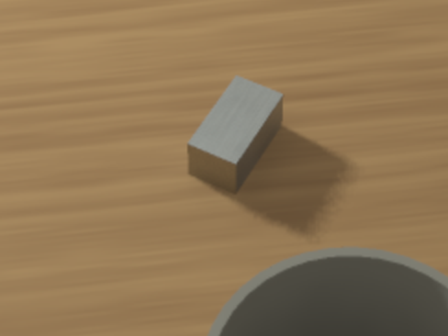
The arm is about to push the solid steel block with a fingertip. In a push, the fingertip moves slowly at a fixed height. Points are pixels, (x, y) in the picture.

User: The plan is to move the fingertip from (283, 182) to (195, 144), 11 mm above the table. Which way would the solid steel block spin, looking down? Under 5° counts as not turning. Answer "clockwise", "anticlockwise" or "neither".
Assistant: clockwise
